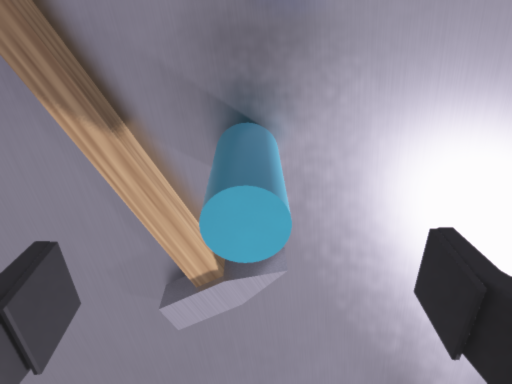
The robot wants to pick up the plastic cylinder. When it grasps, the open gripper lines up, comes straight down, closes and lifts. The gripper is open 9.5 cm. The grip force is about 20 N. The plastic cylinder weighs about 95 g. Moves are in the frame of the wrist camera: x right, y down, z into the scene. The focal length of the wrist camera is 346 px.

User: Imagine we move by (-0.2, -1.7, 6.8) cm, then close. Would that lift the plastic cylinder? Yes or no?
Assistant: Yes

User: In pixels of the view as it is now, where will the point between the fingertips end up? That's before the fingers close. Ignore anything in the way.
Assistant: (244, 199)

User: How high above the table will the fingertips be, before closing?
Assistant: 6.7 cm

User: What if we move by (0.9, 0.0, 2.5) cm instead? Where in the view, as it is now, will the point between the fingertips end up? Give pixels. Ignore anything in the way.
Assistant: (274, 251)

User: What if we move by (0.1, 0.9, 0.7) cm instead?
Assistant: (247, 292)
